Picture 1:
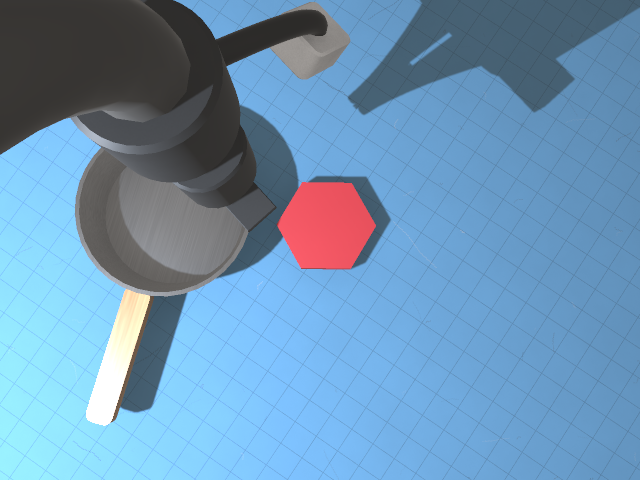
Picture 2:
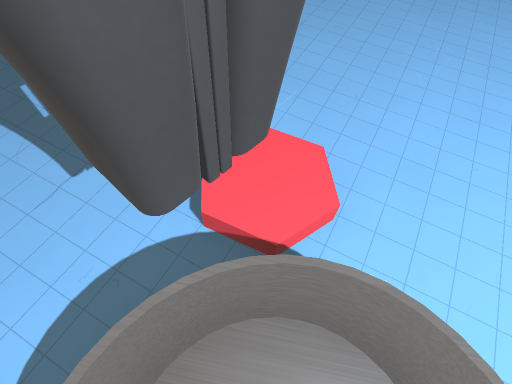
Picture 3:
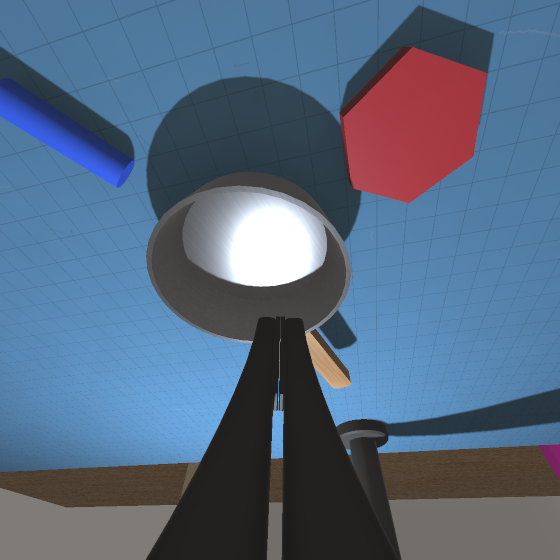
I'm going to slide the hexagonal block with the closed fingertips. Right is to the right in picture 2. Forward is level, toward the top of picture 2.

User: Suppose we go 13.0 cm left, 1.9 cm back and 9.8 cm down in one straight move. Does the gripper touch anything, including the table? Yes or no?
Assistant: No
